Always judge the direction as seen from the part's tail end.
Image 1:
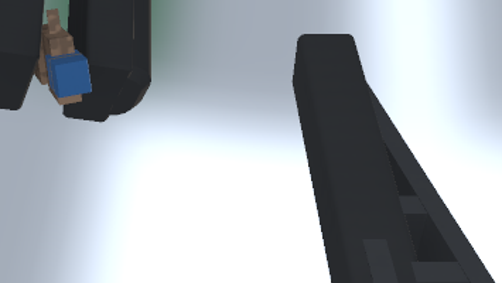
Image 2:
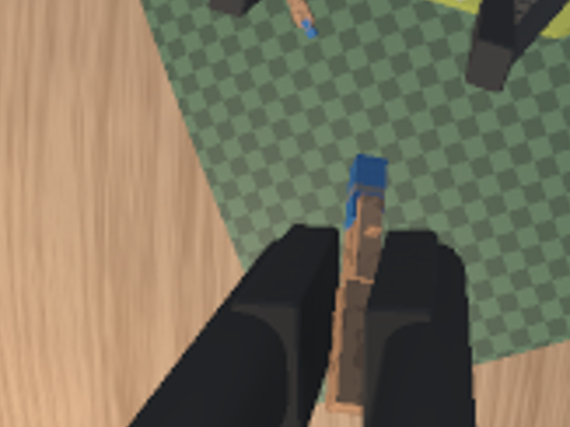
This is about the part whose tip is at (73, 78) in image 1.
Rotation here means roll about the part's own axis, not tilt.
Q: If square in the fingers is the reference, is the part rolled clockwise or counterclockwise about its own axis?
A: Clockwise

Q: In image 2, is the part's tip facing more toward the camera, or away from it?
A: Away

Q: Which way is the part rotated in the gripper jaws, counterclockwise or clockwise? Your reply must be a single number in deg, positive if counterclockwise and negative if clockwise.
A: -18.4
